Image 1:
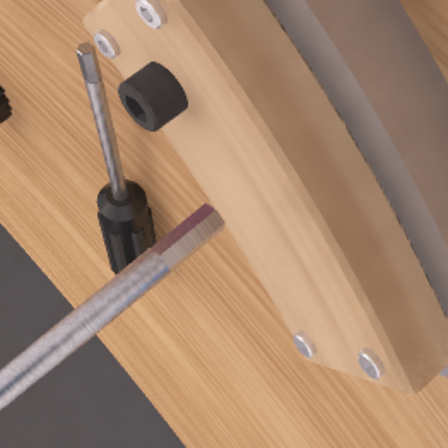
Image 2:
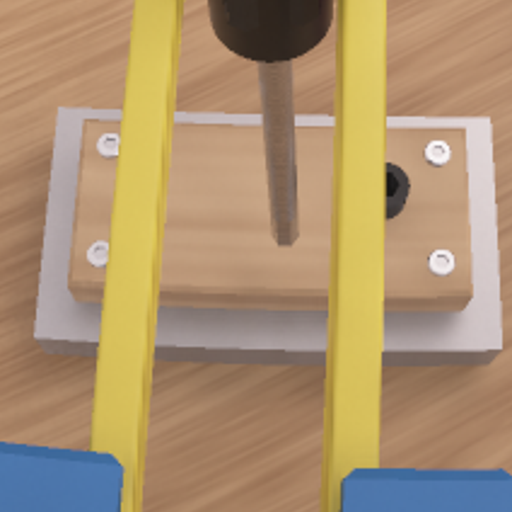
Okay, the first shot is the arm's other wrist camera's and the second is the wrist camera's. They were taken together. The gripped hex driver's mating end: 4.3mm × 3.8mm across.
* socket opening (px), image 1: (136, 109)
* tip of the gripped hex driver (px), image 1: (216, 214)
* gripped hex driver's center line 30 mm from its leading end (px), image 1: (43, 355)
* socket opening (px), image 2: (385, 184)
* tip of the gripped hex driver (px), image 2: (285, 236)
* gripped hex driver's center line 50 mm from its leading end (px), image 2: (275, 73)
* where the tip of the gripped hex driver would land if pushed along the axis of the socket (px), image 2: (285, 241)
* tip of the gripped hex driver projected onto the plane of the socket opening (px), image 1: (232, 202)
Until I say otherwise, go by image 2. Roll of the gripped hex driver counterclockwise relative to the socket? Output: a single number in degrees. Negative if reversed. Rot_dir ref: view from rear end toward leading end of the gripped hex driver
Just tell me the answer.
-1
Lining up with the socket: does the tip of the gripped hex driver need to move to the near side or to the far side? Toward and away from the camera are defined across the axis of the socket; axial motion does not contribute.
far side
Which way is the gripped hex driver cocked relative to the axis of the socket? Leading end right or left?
right
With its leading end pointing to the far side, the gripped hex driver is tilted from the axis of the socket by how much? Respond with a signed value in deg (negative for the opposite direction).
-6
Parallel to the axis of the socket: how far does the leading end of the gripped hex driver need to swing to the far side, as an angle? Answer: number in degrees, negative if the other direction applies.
+6
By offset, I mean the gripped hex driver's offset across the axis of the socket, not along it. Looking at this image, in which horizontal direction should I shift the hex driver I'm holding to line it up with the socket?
To the right.
